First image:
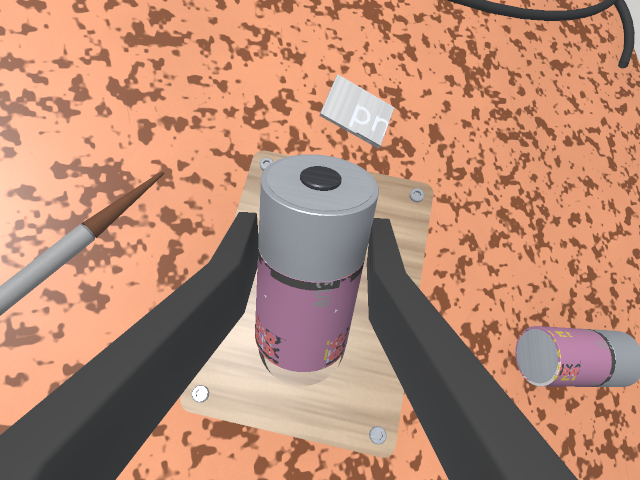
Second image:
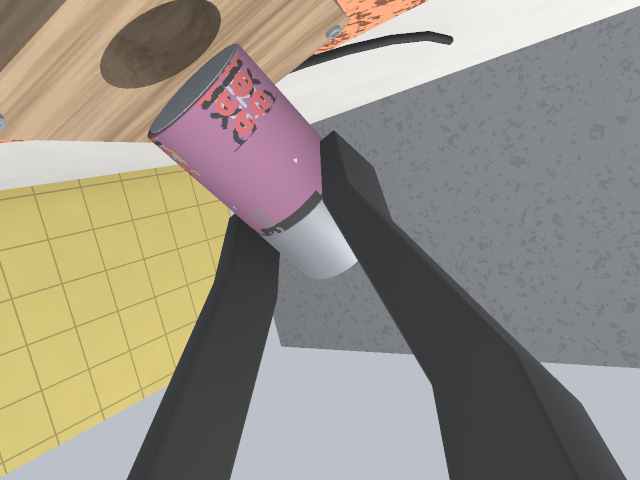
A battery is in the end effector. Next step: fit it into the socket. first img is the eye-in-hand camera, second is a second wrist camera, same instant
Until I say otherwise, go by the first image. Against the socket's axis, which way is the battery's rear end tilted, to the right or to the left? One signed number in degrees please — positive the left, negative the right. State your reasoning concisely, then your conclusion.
Tip at (301, 335)
50 mm back along its center line: (320, 180)
If it were straight, that would be at (297, 293)
The difference has a component of 22.6 px to the right
At about 4.98 px/mm, that's 22.6 / 4.98 = 4.5 mm
Its rear end leans asin(4.5 / 50) = 5° that way, so its tip points to the left
Answer: -5
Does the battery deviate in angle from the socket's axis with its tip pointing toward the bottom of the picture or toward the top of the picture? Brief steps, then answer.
Tip at (301, 335)
50 mm back along its center line: (320, 180)
If it were straight, that would be at (297, 293)
The difference has a component of 126.6 px toward the top of the picture
At about 4.66 px/mm, that's 126.6 / 4.66 = 27.2 mm
Its rear end leans asin(27.2 / 50) = 33° that way, so its tip points toward the bottom of the picture
Answer: down
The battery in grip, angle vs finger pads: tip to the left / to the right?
left
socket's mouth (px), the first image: (301, 340)
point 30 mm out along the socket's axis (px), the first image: (300, 322)
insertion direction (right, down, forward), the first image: [-0.02, 0.34, 0.94]
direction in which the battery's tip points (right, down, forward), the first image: [-0.11, 0.79, 0.60]
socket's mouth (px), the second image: (163, 47)
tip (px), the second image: (190, 89)
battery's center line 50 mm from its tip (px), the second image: (340, 237)
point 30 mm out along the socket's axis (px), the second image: (244, 173)
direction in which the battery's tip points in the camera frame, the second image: [-0.62, -0.59, -0.51]
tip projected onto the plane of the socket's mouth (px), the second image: (163, 47)
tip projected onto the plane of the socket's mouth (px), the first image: (301, 340)
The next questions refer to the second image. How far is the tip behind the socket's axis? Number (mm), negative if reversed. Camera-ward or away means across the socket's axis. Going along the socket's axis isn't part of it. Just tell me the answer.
0.0
